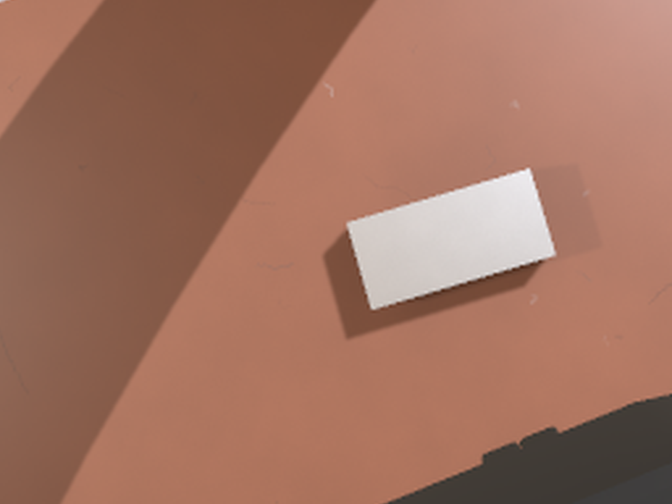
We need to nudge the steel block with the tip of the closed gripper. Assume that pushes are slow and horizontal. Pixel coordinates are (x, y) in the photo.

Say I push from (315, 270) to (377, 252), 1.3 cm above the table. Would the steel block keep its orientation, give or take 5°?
Yes.
